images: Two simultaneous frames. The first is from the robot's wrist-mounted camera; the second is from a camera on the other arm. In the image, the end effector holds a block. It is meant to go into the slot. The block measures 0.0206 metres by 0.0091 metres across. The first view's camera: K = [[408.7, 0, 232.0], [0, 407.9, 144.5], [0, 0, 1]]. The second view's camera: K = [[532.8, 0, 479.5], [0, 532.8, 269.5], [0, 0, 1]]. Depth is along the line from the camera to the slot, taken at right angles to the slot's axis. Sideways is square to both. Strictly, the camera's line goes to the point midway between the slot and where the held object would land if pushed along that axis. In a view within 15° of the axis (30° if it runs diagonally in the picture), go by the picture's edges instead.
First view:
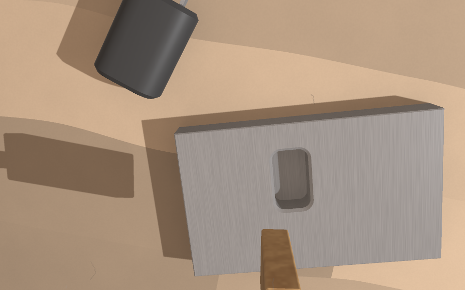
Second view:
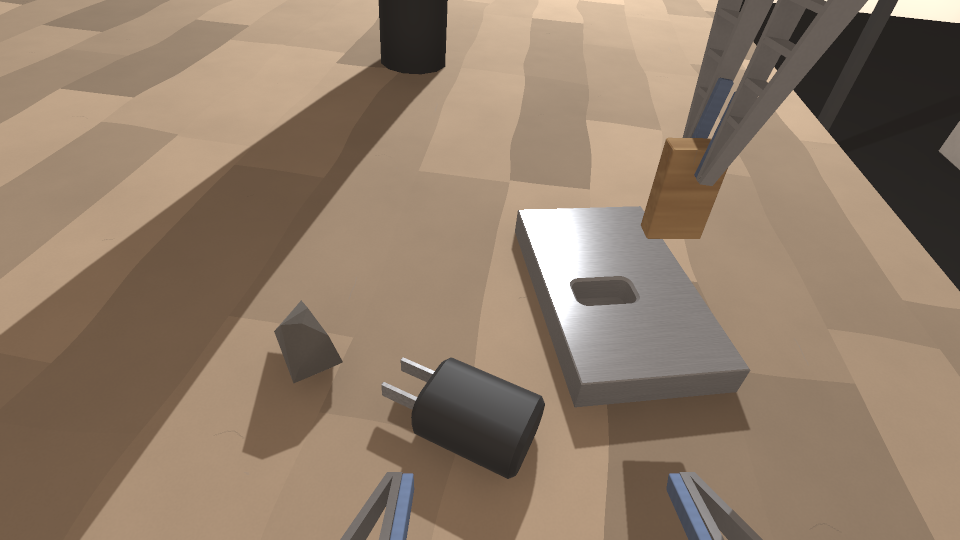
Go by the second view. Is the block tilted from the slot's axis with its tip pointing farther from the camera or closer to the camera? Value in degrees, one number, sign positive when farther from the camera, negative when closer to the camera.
+1
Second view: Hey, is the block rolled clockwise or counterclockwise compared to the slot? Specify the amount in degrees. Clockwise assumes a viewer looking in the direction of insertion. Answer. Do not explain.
6° clockwise
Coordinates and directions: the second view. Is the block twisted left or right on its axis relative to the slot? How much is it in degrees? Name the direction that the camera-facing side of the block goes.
6° left
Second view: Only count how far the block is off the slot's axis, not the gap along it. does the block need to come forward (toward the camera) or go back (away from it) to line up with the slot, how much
back, 2 mm
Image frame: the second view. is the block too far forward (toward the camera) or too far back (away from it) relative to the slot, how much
too far forward, 2 mm
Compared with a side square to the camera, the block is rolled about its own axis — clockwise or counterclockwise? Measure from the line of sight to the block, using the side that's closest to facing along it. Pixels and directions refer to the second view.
Counterclockwise
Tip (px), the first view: x=273, y=256
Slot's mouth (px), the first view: x=291, y=180
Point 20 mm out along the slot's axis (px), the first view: x=297, y=198
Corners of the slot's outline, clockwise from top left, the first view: x=271, y=152, x=307, y=149, x=311, y=208, x=276, y=211
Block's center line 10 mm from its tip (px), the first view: x=275, y=271
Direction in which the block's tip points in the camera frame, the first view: [0.04, -0.22, 0.98]
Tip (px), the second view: x=669, y=232
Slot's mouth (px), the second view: x=604, y=290
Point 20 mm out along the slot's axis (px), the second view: x=615, y=254
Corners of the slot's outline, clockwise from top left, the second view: x=570, y=280, x=627, y=277, x=639, y=300, x=580, y=304
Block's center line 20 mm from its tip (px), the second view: x=685, y=186
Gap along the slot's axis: 39 mm
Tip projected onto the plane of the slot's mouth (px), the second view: x=641, y=306
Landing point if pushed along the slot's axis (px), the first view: x=268, y=210
